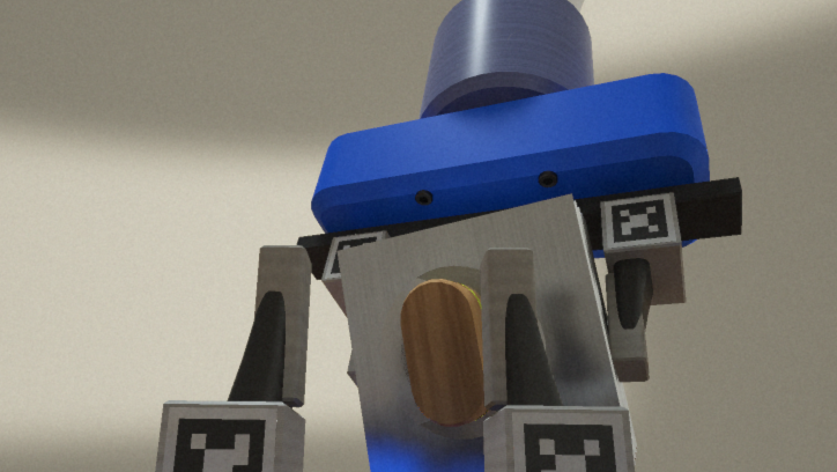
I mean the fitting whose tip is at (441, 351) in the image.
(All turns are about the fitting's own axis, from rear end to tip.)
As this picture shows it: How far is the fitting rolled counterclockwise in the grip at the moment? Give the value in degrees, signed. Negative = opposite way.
6
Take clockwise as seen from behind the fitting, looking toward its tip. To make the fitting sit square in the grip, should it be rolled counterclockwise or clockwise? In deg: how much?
counterclockwise, 6°
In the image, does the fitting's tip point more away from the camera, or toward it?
toward
